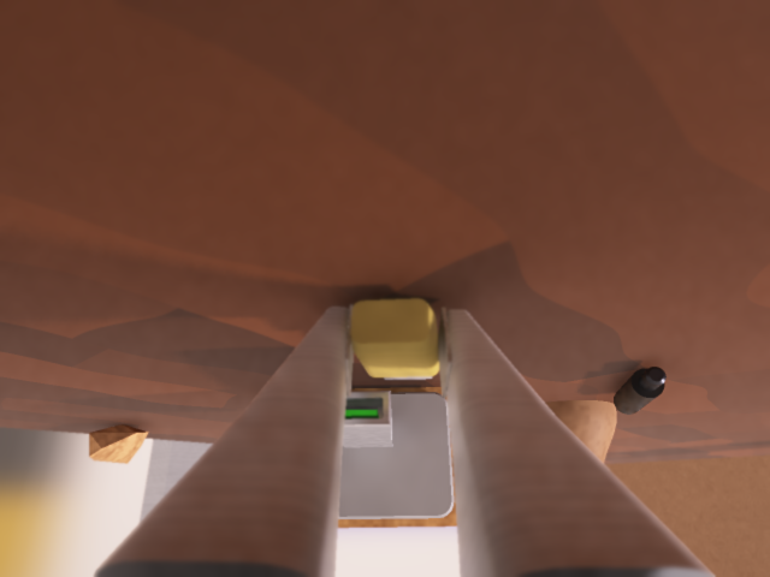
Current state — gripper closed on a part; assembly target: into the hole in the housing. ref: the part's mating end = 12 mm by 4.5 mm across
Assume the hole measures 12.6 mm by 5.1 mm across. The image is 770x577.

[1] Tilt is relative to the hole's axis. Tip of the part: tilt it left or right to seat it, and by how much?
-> Left by 7°
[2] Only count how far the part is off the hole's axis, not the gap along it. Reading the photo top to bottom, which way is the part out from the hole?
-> Toward the top
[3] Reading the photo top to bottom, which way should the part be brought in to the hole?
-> Toward the bottom
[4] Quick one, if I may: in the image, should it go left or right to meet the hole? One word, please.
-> left
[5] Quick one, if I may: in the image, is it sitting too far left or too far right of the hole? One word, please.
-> right
